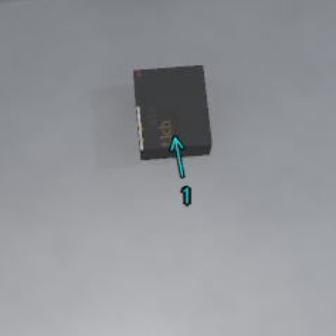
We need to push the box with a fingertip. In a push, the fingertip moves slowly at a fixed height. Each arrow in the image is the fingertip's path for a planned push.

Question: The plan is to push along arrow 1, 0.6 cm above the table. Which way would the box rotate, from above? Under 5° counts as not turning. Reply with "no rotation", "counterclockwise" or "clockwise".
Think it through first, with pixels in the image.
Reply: The push goes from [182, 176] to [175, 137].
In the image, it goes mostly up.
The center of mass is at [171, 112].
The push's line passes through the center of mass.
Pushing up, through the center of mass, slides it with almost no turn.
Answer: no rotation
